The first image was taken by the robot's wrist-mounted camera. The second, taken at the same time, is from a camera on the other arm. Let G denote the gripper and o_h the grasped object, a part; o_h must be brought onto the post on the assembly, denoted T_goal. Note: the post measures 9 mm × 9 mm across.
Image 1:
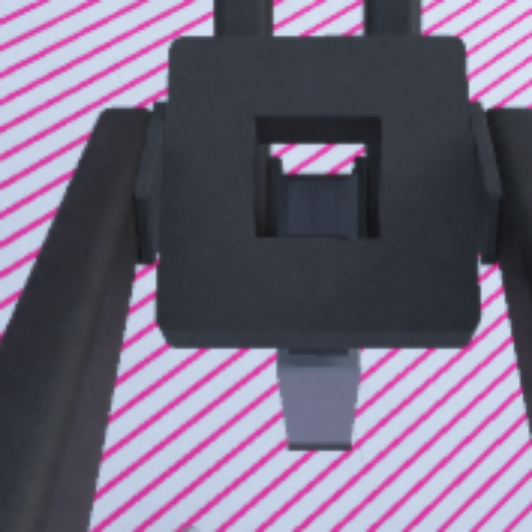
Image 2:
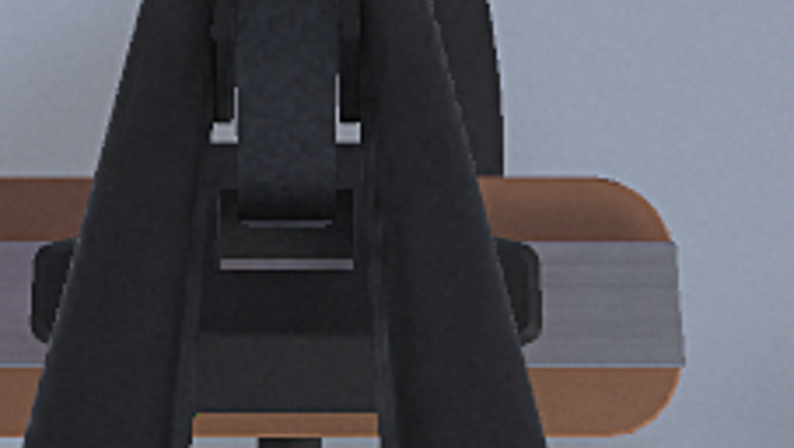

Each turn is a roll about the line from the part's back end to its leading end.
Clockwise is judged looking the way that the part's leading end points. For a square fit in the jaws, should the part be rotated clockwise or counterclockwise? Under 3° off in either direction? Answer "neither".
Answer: neither
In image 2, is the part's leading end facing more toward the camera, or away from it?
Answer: Toward
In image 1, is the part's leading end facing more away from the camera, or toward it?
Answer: Away
